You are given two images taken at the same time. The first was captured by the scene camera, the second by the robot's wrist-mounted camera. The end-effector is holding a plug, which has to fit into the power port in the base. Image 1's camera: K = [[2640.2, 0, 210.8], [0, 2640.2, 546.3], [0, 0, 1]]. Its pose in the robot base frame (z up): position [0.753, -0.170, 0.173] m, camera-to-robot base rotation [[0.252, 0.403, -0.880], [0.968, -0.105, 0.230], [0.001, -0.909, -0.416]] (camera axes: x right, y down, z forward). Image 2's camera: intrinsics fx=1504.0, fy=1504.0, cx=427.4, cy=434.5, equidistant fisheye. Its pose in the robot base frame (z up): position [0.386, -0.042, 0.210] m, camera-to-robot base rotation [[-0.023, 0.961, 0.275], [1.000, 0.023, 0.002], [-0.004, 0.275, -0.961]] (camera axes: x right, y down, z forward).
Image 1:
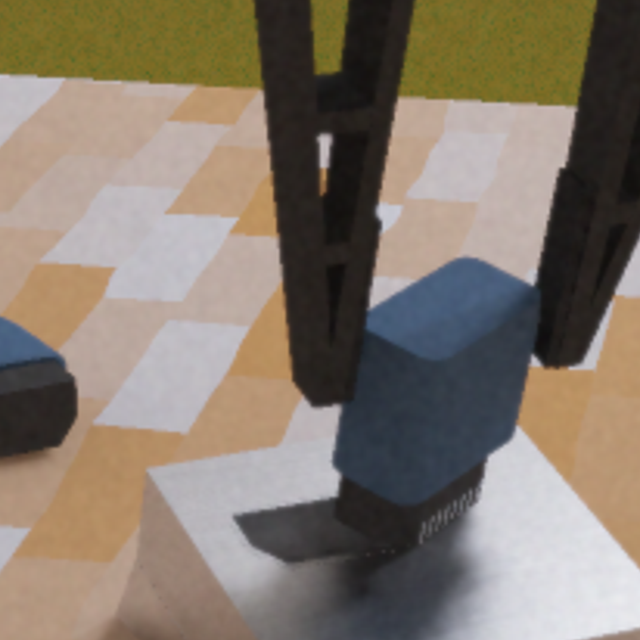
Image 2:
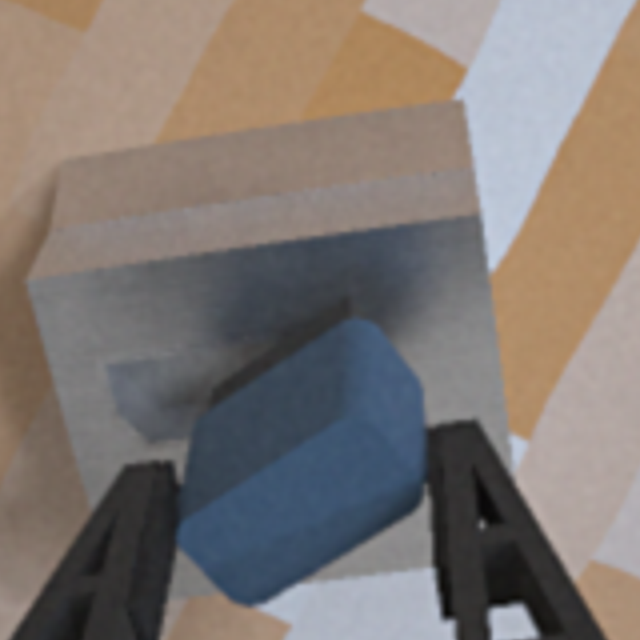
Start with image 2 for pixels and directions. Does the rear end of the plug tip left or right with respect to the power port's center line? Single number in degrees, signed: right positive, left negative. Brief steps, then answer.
Leading end at [308, 375]
30 mm back along its center line: [300, 500]
If it were straight, that would be at [297, 502]
The difference has a component of 2.5 px right
At about 9.05 px/mm, that's 2.5 / 9.05 = 0.3 mm
Its rear end leans asin(0.3 / 30) = 1° that way, so its leading end points left
=> 1
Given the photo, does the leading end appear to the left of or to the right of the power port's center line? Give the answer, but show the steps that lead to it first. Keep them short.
Leading end at [308, 375], power port at [198, 394]
Gap along the axis ≈ 0.3 mm
Pushed straight in, it lands at [308, 374]
Its miss has a component of 105.4 px right
Scale that way ≈ 7.77 px/mm
Offset = 105.4 / 7.77 = 13.6 mm
=> Right
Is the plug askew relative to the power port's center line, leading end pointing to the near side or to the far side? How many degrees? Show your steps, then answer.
If it were straight, the plug would be seen about 28° from end-on
It's seen about 28° from end-on
Its rear end leans 28 - 28 = 0°
=> 0 degrees
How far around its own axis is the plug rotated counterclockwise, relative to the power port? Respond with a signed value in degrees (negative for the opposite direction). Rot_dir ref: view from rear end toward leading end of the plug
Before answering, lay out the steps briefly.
Across its leading end, its midline runs from [241, 419] to [377, 329]
Matched to the power port, that would run from [224, 387] to [393, 363]
So it's rolled about 27° counterclockwise
=> 27
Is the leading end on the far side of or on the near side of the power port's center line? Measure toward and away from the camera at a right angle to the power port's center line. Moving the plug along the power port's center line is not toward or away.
Near side
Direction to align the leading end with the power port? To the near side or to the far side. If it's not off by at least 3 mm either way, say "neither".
Far side
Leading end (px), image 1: [413, 506]
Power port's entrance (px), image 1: [321, 528]
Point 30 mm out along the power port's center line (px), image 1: [350, 347]
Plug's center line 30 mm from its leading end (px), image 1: [447, 326]
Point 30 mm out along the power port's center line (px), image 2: [171, 523]
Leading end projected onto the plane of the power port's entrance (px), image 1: [412, 508]
